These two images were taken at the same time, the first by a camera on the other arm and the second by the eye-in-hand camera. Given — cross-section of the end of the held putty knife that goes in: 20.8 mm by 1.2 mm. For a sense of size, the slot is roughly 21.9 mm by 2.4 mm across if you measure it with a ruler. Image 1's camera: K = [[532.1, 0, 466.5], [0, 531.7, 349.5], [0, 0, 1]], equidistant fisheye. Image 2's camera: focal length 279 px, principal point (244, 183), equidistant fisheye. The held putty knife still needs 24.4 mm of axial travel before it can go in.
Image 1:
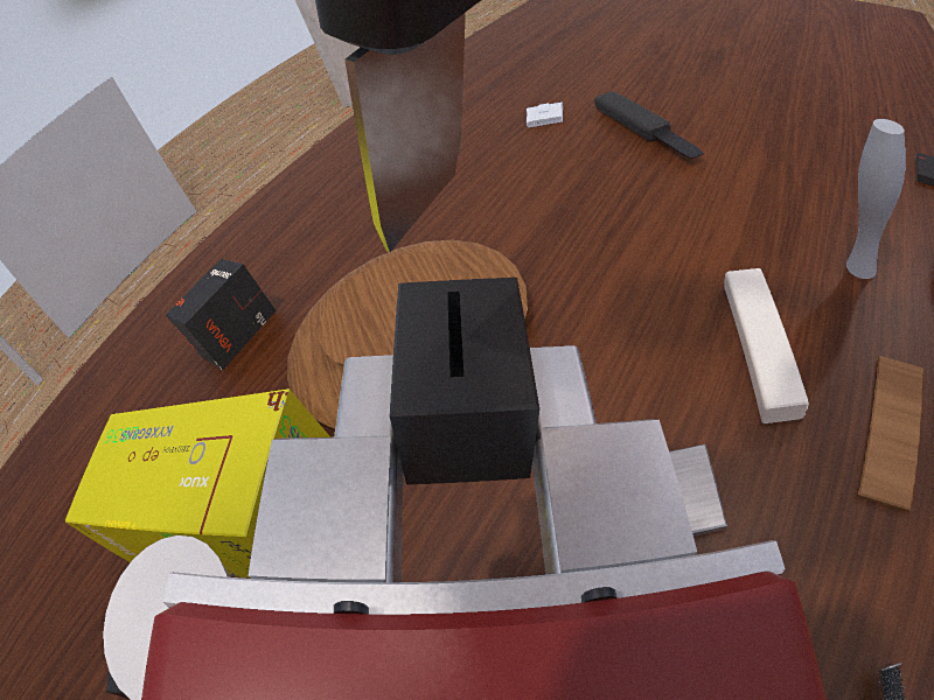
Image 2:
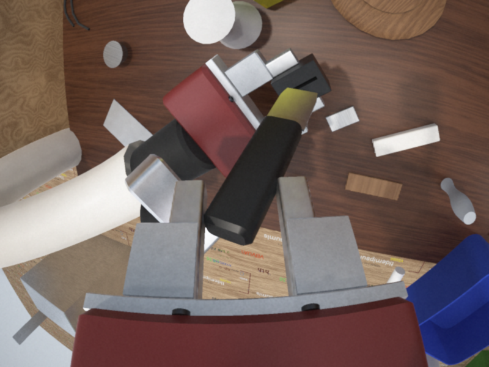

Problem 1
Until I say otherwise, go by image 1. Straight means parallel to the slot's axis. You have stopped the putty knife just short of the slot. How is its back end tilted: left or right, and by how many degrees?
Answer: Right, 2°

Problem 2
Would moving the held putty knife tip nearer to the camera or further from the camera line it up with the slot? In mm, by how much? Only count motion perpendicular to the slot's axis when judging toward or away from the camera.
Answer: nearer, 2.5 mm

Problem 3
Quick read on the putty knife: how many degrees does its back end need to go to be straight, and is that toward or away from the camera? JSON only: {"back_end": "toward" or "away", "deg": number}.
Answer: {"back_end": "away", "deg": 19}

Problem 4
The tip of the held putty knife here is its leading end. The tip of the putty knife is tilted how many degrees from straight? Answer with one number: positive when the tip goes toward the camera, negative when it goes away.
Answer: -19°

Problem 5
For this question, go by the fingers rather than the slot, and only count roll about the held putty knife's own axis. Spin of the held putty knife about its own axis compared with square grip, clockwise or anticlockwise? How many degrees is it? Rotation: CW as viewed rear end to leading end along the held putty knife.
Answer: anticlockwise, 6°

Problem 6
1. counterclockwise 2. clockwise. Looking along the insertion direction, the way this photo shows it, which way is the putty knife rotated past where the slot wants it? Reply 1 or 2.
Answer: 2
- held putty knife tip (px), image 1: (422, 211)
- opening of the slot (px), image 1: (455, 330)
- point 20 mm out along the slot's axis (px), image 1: (449, 240)
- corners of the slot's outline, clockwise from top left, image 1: (447, 291), (459, 291), (464, 376), (450, 377)
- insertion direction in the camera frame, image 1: [0.03, 0.68, 0.73]
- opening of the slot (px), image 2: (302, 85)
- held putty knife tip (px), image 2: (302, 90)
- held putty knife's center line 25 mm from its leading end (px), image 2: (289, 114)
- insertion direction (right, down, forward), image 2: [0.19, -0.62, 0.76]
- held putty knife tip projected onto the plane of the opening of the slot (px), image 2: (302, 78)
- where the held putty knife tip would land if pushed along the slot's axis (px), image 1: (433, 323)

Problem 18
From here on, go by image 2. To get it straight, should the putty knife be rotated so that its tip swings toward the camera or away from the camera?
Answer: Away from the camera

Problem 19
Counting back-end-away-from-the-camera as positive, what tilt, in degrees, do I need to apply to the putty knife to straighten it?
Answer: -12 degrees
